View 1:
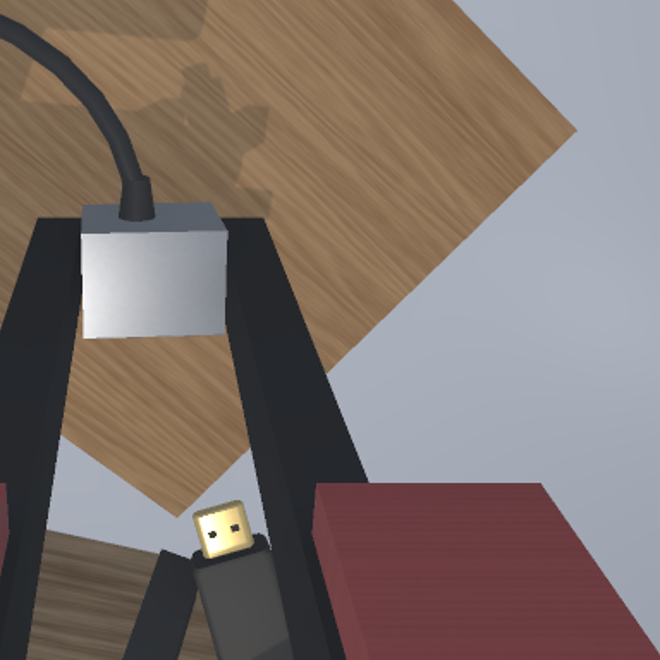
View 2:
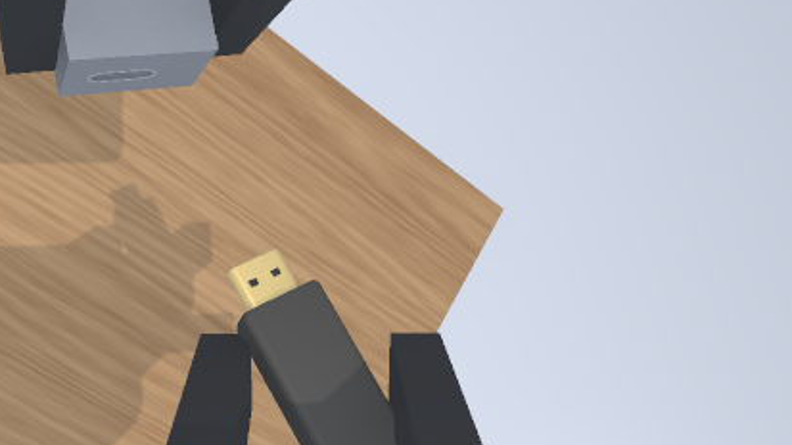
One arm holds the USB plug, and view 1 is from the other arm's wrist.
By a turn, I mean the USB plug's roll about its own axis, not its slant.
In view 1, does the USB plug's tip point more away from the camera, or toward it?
toward
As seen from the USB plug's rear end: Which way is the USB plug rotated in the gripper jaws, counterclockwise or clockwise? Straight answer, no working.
clockwise
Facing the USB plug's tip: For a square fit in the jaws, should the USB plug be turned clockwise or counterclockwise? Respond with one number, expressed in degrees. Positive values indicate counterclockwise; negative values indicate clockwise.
-16
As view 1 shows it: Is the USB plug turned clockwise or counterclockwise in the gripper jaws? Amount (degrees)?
16° counterclockwise
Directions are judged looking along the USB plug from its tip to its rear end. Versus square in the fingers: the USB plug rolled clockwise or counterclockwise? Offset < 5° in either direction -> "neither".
counterclockwise
